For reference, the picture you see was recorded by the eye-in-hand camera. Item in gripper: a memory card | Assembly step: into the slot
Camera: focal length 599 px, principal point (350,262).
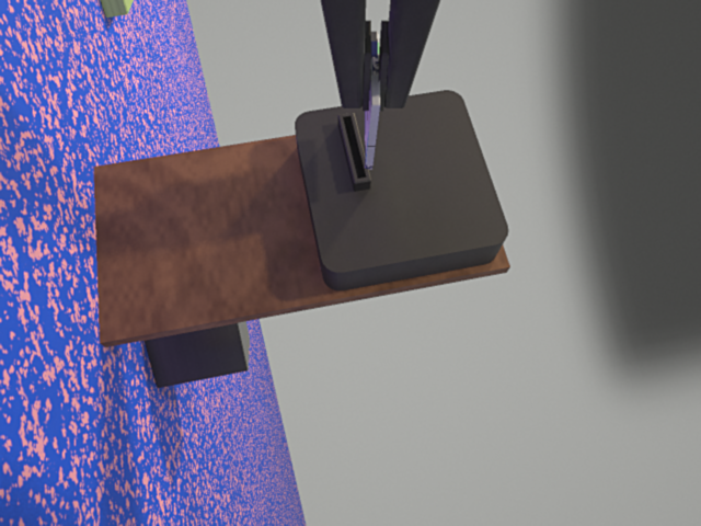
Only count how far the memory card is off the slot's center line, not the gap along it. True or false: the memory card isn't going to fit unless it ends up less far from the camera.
False

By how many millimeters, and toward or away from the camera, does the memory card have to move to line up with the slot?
3 mm away from the camera.

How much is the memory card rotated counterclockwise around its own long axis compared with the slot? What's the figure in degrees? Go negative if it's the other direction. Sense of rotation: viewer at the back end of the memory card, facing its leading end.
-11

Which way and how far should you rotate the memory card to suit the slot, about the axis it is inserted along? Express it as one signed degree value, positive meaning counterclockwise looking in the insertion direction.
+11°

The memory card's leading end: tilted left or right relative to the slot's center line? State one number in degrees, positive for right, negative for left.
-1

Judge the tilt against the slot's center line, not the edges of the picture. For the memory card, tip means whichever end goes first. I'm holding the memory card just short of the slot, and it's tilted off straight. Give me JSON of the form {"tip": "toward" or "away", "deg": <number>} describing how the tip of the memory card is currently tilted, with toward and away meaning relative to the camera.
{"tip": "away", "deg": 3}

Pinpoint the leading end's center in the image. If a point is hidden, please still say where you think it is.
(368,135)

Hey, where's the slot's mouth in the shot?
(354,146)

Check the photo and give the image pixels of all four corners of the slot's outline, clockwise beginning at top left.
(342,116), (351,115), (366,177), (357,178)

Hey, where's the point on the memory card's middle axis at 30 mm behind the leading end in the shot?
(374,71)

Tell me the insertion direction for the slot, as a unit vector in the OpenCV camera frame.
[-0.02, 0.41, 0.91]

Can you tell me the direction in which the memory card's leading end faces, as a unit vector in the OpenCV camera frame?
[-0.03, 0.37, 0.93]

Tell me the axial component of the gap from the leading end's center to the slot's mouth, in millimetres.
10 mm

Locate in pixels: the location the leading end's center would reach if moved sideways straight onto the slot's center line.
(354,127)

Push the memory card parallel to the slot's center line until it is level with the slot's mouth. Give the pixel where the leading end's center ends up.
(366,154)
